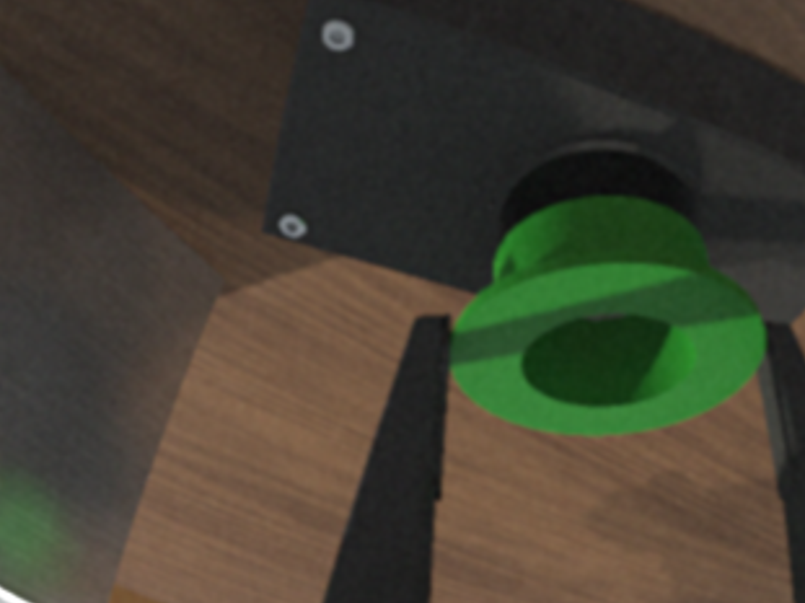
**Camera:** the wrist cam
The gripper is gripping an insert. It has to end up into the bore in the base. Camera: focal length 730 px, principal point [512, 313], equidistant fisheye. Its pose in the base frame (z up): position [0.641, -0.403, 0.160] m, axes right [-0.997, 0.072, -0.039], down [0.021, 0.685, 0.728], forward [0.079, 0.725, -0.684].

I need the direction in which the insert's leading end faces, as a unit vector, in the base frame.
[0.02, -0.13, -0.99]
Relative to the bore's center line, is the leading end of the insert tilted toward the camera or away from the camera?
toward
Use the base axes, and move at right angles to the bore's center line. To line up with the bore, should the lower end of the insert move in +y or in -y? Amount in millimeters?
0.0 mm
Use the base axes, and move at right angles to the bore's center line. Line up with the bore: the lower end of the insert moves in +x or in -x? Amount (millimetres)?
-x, 0.1 mm
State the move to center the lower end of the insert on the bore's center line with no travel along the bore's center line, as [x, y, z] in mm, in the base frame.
[-0.1, 0.0, 0.0]
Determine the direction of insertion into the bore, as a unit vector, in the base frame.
[0.00, 0.00, -1.00]
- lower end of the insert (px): [601, 272]
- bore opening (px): [599, 233]
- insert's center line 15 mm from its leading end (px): [608, 357]
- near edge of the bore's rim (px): [592, 149]
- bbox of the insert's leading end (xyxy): [494, 196, 706, 332]
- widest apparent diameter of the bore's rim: 202 px
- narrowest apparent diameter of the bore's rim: 154 px
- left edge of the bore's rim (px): [498, 240]
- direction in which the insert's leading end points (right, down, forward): [0.01, -0.81, 0.59]
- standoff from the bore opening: 9.0 mm
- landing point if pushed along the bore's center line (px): [598, 233]
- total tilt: 7°
